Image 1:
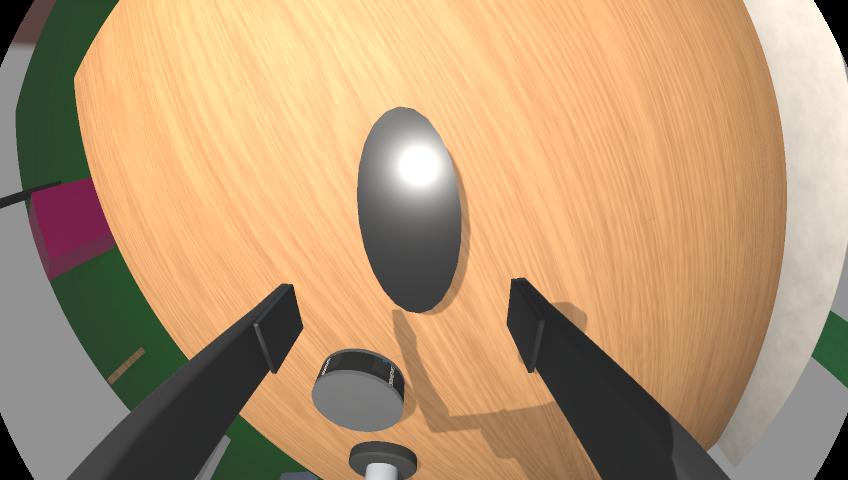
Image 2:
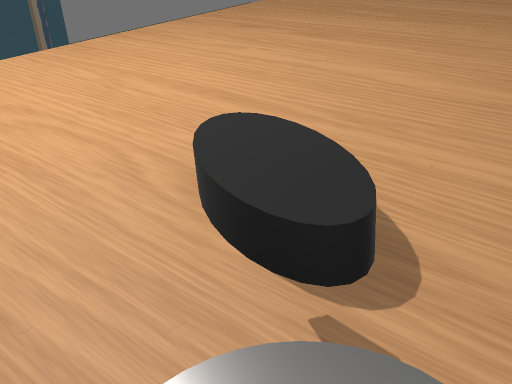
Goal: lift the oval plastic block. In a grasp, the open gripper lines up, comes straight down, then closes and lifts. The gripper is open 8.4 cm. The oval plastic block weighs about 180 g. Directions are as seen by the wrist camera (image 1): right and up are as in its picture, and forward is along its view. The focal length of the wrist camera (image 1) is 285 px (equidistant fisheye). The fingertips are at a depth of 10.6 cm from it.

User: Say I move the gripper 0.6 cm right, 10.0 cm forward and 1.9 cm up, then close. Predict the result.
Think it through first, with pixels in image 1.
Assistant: Open fingertips: [362, 251] and [477, 247]
Their height above the table: 0.8 cm
Way in: clear.
The fingers overlap it by 1.9 cm from their tips.
Width at the pads: 6.3 cm
Once gripped, the pads press on it about 5° from head-on.
Weight: about 180 g
Center of mass: [410, 213], 2.8 cm horizontally from the middle of where it's gripped
The pads can hold that.
Answer: It's held firmly, and lifts cleanly.
